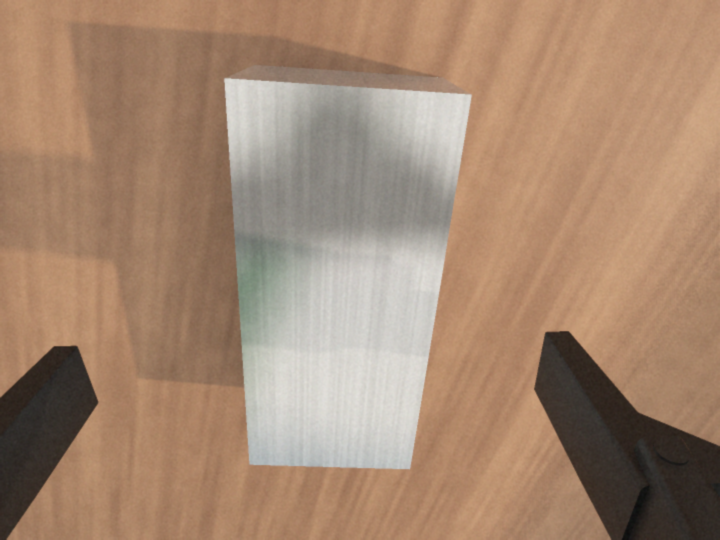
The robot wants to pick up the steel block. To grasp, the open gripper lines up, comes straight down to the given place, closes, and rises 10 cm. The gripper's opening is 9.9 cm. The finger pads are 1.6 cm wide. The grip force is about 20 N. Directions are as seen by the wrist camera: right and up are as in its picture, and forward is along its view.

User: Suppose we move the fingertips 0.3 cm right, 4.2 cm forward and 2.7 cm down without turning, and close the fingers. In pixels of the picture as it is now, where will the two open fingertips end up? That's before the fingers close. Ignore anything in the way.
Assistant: [178, 432] and [498, 422]

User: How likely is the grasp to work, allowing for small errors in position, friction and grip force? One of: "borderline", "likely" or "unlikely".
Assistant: borderline
